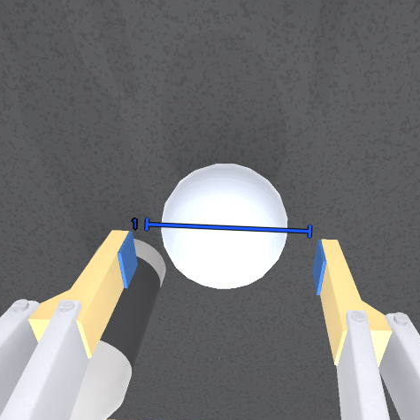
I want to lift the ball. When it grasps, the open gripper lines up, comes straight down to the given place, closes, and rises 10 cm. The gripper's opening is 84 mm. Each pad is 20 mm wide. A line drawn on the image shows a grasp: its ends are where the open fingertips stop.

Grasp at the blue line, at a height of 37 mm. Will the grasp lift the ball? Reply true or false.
true
